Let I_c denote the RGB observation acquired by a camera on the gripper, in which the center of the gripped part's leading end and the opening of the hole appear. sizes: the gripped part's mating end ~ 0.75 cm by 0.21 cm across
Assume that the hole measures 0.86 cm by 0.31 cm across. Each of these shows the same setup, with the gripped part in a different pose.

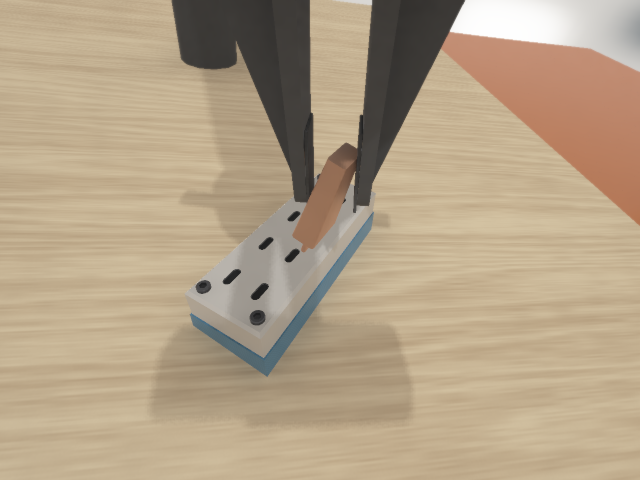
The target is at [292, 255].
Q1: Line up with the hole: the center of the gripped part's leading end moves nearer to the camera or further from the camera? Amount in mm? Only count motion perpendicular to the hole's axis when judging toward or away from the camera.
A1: 11 mm further
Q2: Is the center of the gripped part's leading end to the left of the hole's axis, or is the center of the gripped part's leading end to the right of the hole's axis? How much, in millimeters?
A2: 6 mm right
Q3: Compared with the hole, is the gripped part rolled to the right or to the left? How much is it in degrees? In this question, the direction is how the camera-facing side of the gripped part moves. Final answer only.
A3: 0.7° right
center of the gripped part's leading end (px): [306, 246]
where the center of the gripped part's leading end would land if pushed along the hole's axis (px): [306, 273]
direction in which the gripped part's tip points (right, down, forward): [-0.28, 0.63, 0.72]

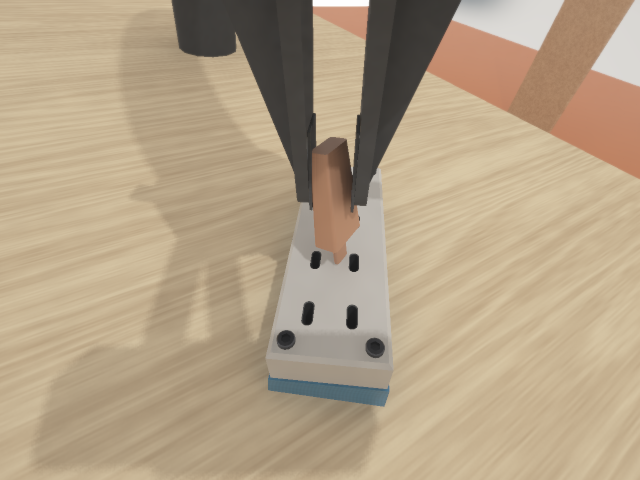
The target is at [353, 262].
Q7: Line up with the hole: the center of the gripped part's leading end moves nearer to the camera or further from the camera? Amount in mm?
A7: 1 mm nearer
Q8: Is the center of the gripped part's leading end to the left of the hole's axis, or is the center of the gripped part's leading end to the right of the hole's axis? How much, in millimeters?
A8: 5 mm left
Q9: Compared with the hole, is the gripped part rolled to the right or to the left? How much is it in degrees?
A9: 26.4° left
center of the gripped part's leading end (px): [340, 258]
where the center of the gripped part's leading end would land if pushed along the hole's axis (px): [340, 259]
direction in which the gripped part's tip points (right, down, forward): [0.11, 0.80, 0.59]

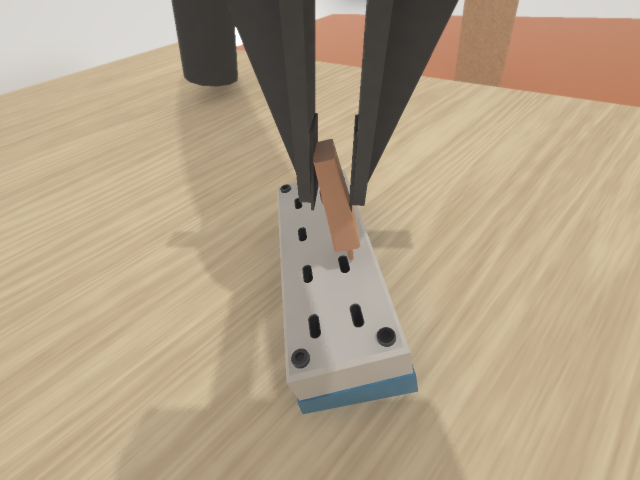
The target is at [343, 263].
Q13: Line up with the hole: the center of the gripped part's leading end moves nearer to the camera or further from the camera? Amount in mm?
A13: 2 mm nearer
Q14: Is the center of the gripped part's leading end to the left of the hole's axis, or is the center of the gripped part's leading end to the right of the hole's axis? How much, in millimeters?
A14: 4 mm right
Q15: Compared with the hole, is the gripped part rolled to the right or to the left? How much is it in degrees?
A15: 6.3° left
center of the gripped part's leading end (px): [350, 253]
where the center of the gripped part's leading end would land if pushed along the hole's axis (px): [351, 256]
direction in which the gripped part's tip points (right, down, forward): [0.24, 0.72, 0.65]

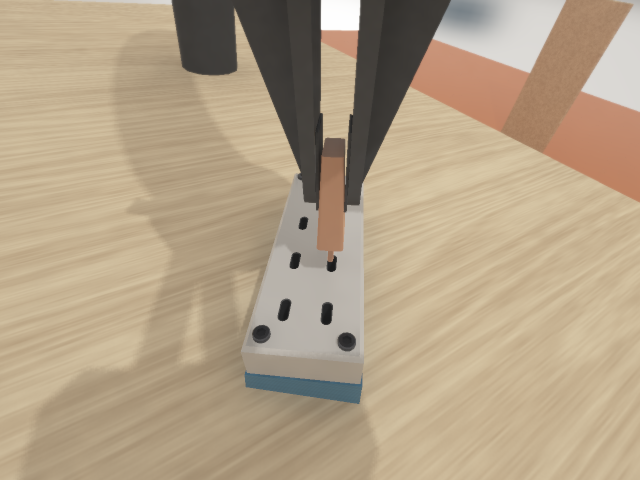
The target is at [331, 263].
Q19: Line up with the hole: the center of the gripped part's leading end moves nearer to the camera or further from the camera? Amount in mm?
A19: 0 mm
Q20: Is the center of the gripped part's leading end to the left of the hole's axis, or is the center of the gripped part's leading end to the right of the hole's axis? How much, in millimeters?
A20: 0 mm
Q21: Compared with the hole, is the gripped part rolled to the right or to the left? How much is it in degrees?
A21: 0.0°
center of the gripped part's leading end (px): [330, 255]
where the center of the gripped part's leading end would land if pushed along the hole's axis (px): [330, 263]
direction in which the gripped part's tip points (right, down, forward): [0.00, 0.76, 0.65]

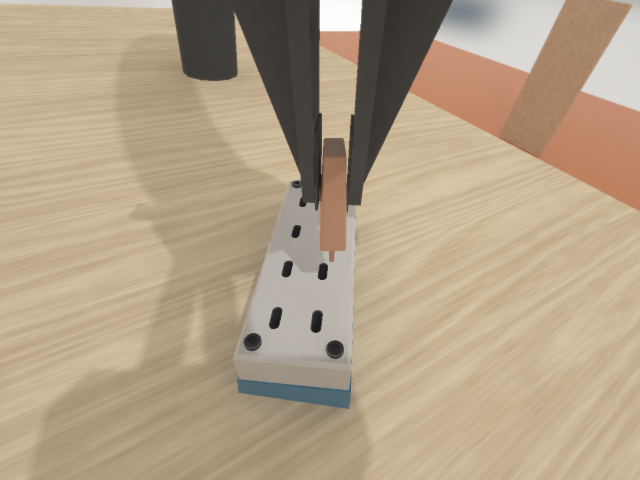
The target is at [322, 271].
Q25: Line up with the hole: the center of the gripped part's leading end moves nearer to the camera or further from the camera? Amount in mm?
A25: 0 mm
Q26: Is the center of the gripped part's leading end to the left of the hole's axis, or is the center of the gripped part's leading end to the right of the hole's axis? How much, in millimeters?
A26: 3 mm right
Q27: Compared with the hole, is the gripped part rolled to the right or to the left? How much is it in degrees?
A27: 6.4° right
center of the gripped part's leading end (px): [331, 255]
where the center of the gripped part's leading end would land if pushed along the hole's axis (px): [330, 271]
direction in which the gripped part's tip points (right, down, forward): [0.00, 0.76, 0.65]

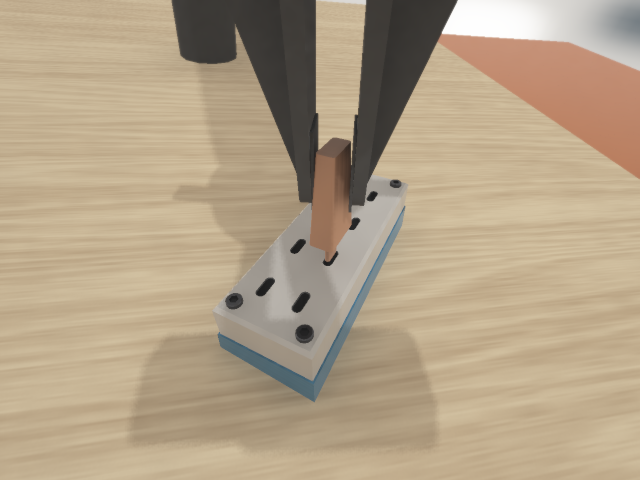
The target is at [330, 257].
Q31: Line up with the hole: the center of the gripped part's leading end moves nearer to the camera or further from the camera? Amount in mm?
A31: 0 mm
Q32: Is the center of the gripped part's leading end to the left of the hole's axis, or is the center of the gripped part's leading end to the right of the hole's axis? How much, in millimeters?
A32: 0 mm
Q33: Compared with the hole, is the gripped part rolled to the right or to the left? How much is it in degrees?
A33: 0.0°
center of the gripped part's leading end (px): [330, 255]
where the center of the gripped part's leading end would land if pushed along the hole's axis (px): [330, 258]
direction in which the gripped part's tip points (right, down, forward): [0.00, 0.76, 0.65]

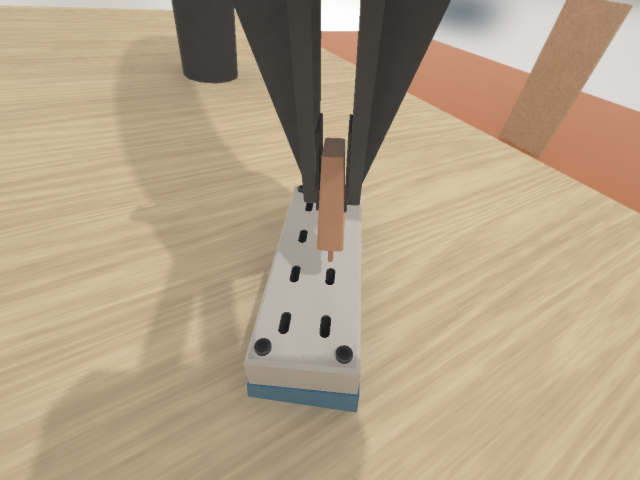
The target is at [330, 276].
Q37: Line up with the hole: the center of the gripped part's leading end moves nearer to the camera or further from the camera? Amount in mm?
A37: 0 mm
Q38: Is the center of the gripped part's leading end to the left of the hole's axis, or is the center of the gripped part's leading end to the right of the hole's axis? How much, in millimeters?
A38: 0 mm
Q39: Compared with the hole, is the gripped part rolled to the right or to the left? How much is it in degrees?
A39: 0.0°
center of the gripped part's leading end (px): [330, 255]
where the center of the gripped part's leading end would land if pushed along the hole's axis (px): [330, 276]
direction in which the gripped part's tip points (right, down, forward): [0.00, 0.76, 0.65]

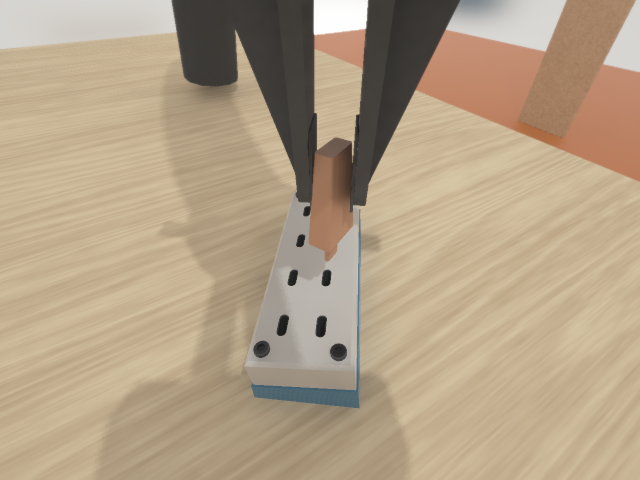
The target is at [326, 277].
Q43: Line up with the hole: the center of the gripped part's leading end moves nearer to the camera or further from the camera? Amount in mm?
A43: 3 mm further
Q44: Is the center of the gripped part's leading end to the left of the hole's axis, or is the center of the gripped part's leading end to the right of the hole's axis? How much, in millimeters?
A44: 3 mm right
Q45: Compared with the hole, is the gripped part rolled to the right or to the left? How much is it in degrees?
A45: 26.8° left
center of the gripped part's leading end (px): [330, 255]
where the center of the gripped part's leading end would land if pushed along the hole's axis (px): [334, 282]
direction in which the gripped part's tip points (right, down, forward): [0.00, 0.76, 0.65]
